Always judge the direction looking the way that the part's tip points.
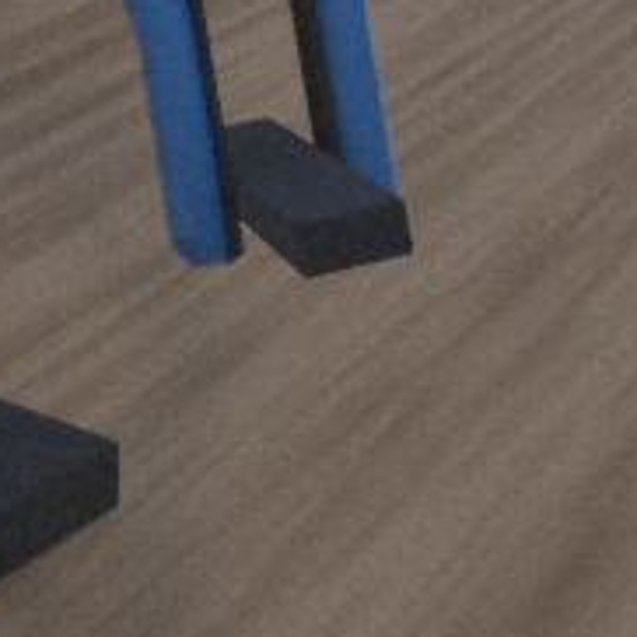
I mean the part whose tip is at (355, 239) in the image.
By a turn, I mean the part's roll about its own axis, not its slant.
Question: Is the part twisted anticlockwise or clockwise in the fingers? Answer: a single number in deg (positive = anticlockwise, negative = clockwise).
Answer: -4.1
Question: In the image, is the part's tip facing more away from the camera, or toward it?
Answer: toward
